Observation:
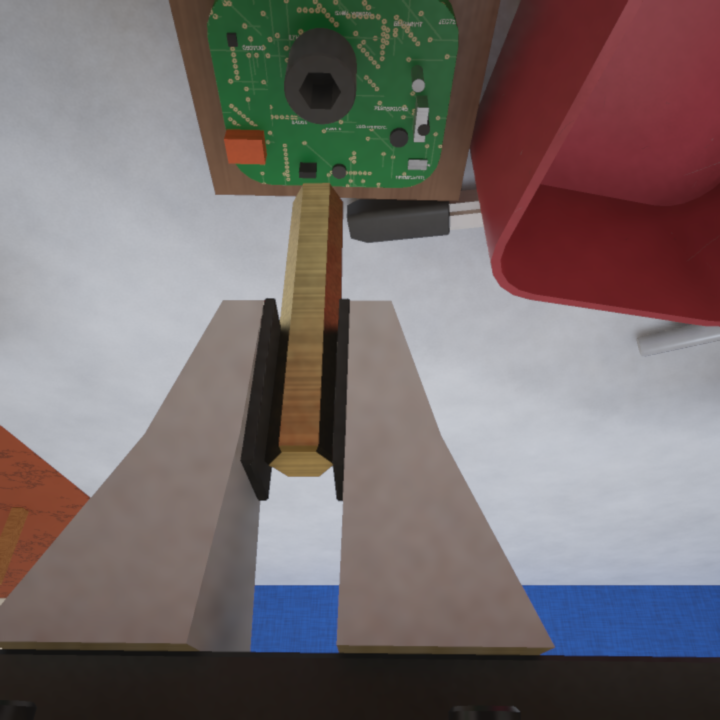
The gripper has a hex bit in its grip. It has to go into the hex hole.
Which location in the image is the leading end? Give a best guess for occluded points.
(318, 200)

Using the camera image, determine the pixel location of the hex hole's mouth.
(319, 91)

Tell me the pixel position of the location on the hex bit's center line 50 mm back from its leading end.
(304, 422)

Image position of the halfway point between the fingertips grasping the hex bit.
(310, 324)

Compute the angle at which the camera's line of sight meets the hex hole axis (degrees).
28°

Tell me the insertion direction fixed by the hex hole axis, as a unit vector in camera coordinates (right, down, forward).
[0.01, -0.82, 0.58]

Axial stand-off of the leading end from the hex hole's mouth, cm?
4.3 cm

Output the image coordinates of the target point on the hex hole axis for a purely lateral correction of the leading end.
(308, 204)

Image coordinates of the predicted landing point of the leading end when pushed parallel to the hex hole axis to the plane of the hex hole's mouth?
(328, 87)

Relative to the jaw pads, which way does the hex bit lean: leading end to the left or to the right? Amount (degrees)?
Left, 1°

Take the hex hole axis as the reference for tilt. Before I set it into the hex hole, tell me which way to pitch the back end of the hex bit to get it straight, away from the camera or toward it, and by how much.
Away from the camera by 2°

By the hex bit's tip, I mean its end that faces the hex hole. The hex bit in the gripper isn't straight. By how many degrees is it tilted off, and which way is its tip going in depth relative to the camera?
2°, tip away from the camera

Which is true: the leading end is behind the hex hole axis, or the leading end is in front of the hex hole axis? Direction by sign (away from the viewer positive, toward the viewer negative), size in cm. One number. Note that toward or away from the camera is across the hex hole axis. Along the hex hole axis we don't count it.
-0.1

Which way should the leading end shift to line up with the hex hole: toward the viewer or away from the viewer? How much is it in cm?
Away, 0.1 cm

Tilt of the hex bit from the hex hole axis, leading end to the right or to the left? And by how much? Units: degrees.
Left, 1°

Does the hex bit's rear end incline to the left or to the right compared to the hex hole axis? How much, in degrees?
Right, 1°

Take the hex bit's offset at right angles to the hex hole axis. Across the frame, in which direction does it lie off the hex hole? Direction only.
right

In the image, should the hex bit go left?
Yes
